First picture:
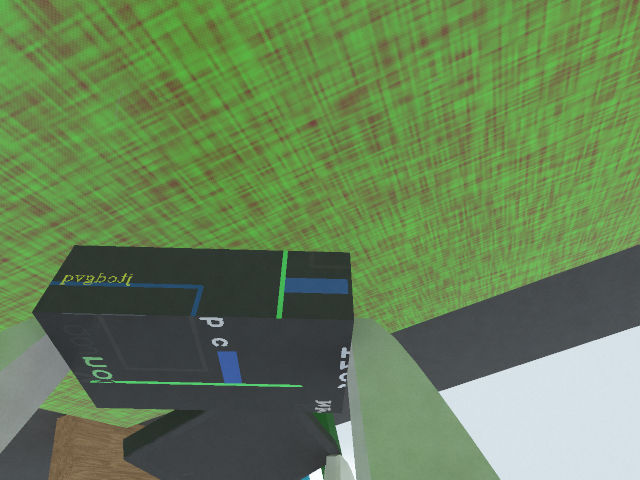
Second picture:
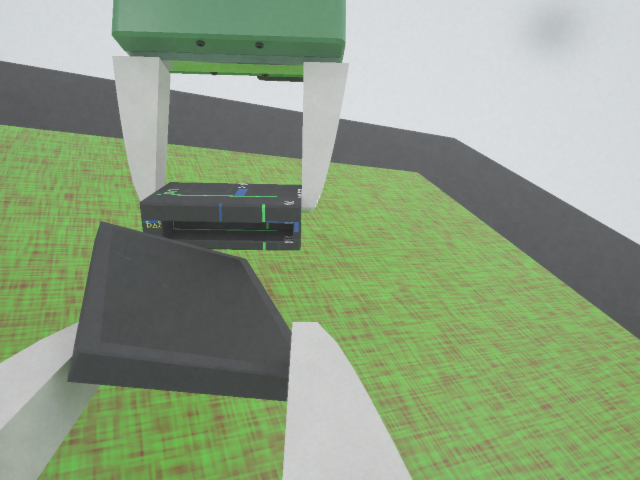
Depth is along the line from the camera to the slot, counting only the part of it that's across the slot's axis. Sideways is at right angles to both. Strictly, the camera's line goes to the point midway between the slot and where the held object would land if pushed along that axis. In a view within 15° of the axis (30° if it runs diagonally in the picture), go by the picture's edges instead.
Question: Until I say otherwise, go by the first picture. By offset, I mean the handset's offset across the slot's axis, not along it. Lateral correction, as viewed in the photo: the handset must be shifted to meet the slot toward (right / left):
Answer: Right
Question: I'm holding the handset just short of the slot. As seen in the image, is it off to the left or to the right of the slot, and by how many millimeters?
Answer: To the left, 18 mm
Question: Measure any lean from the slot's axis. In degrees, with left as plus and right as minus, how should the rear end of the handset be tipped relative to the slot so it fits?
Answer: +20°
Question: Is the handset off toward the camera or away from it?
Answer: away
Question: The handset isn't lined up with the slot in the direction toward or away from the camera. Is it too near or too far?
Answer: Too far
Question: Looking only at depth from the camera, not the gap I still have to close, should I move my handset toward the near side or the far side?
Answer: Toward the near side.
